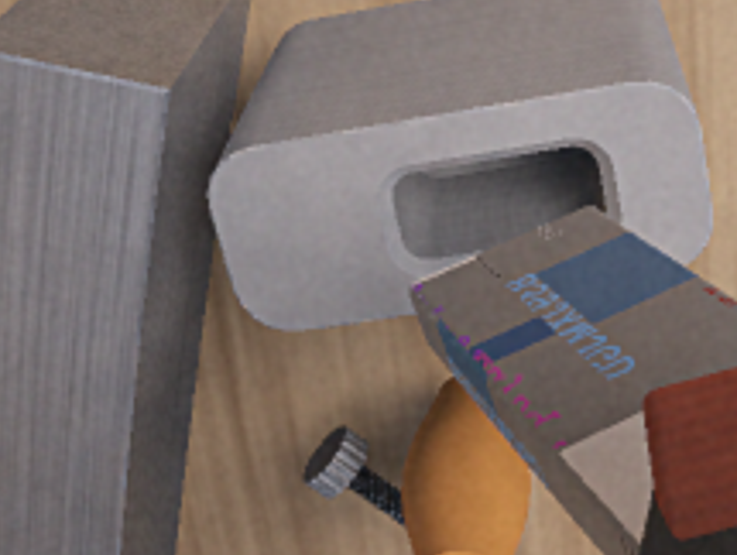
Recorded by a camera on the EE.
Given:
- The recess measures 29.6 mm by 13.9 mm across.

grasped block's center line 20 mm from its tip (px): [575, 332]
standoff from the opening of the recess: 31 mm
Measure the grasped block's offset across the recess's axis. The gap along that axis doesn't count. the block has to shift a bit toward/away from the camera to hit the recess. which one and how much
away, 6 mm
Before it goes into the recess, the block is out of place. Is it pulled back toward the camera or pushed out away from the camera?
Pulled back
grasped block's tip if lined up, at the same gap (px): [496, 317]
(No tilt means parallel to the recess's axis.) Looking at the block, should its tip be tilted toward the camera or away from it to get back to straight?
toward
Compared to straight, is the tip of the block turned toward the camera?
No
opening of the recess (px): [499, 210]
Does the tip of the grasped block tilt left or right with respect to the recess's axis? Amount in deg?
19° left
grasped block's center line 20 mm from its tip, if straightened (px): [511, 363]
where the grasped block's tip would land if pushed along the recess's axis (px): [513, 173]
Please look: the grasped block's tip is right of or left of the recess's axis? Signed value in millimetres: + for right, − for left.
2
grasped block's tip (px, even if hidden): [512, 276]
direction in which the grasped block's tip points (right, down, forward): [-0.34, -0.17, 0.93]
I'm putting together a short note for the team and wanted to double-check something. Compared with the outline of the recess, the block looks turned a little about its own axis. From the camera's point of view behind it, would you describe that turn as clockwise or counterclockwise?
Counterclockwise
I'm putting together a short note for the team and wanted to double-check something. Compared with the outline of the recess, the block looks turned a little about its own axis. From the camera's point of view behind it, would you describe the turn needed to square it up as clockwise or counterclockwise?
Clockwise
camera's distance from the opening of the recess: 19.7 cm
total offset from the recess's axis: 6 mm
